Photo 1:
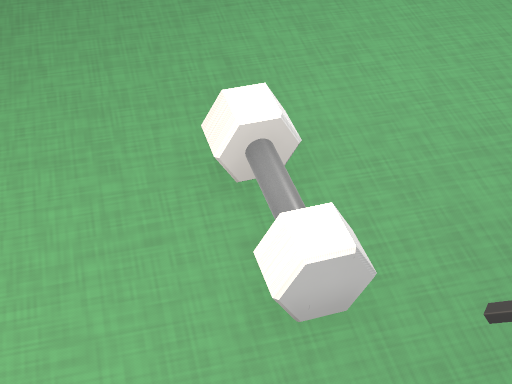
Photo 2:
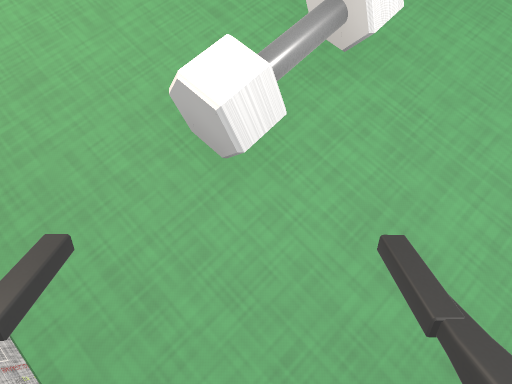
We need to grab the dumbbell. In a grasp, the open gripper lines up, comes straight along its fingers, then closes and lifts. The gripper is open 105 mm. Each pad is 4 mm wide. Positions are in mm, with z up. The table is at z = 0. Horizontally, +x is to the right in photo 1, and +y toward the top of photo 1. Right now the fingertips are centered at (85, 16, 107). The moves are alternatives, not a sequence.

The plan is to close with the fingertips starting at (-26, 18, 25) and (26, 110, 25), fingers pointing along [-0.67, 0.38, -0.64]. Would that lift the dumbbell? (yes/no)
no

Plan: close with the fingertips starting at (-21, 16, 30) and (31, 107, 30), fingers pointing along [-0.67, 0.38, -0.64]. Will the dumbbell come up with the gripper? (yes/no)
no

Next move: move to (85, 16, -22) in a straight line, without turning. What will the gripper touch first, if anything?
The table

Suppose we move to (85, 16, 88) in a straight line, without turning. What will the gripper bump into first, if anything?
Nothing
